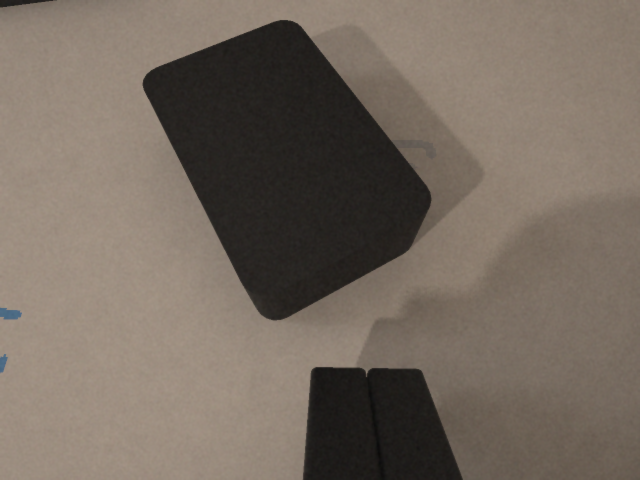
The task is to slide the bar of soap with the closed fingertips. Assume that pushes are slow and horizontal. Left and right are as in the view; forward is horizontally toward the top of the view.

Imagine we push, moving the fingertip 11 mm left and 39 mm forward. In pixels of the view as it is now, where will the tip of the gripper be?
(323, 245)

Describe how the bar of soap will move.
It slides along with almost no turn.
